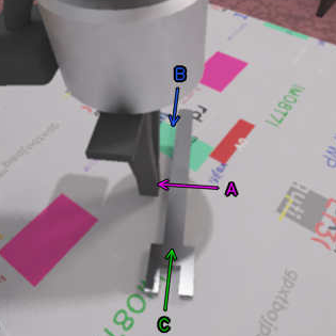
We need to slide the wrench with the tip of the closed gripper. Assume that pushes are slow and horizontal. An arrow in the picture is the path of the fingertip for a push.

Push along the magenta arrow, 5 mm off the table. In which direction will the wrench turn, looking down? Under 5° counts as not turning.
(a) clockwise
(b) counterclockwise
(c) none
b
